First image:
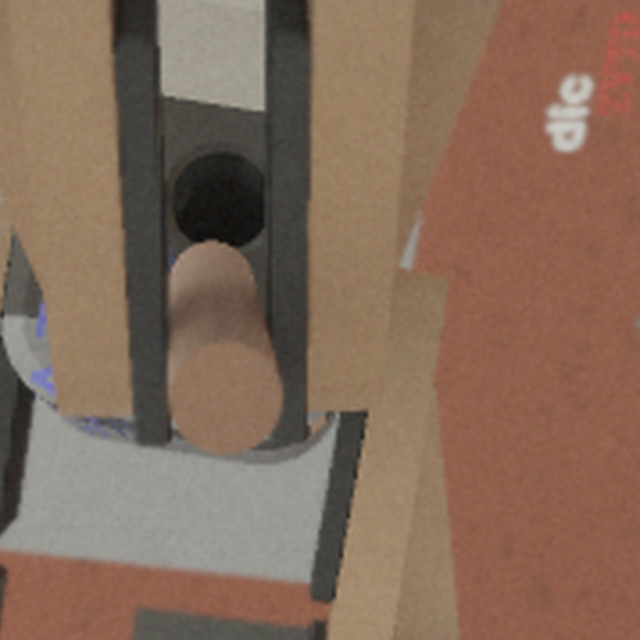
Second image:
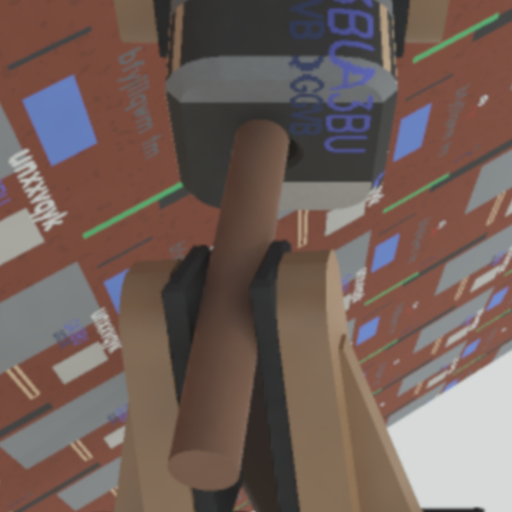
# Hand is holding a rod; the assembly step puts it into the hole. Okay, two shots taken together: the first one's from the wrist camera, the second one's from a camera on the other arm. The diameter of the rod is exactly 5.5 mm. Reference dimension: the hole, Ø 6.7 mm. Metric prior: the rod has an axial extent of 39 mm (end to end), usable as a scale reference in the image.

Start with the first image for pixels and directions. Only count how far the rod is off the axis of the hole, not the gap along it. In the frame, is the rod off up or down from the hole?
down
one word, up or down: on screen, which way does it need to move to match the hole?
up
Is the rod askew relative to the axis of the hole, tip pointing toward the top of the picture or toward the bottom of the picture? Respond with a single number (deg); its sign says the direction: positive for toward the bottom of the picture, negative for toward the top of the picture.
-17
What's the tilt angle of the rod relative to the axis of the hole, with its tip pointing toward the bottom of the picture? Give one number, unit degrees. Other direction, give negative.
-17
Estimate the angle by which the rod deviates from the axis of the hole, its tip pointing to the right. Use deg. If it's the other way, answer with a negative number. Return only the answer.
-3
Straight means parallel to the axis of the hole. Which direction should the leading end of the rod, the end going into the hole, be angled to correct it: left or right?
right
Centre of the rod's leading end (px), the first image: (211, 284)
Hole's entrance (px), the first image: (221, 200)
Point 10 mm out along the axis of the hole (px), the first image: (215, 167)
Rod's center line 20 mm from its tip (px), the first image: (217, 334)
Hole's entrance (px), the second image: (267, 153)
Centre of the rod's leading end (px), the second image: (262, 140)
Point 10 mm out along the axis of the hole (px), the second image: (266, 235)
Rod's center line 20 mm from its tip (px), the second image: (236, 286)
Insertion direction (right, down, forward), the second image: [0.00, -0.86, 0.50]
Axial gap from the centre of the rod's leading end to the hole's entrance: 2.0 mm
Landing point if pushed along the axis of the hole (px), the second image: (262, 123)
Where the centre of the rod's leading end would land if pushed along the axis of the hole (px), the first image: (212, 289)
